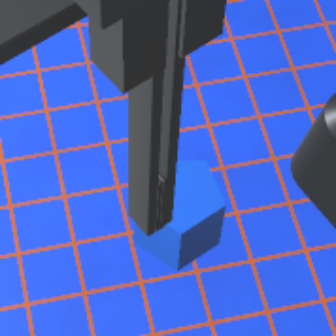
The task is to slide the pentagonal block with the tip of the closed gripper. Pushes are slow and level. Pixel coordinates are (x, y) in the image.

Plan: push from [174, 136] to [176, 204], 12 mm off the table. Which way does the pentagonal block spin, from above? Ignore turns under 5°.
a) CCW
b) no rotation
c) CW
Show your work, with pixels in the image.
In the image, it goes mostly down.
The center of mass is at [178, 212]. Projected to the push's height, it's at [177, 221].
The push's line passes through the center of mass.
Pushing down, through the center of mass, slides it with almost no turn.
Answer: b
